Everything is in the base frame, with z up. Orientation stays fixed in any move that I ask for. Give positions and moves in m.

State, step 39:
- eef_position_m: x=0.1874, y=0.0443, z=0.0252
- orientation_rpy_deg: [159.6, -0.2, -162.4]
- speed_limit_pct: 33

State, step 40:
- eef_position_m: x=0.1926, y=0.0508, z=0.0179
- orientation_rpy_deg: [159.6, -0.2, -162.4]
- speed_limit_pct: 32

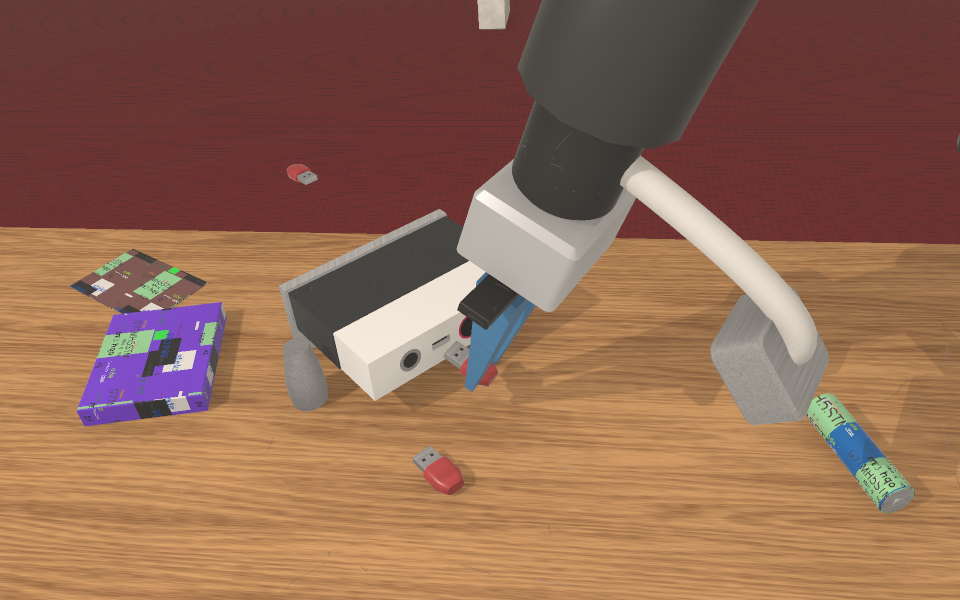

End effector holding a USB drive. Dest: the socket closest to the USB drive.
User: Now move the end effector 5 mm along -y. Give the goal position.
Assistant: x=0.1926, y=0.0458, z=0.0179
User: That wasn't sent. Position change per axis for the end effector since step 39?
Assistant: x=0.0052, y=0.0065, z=-0.0073
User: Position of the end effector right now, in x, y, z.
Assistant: x=0.1926, y=0.0508, z=0.0179
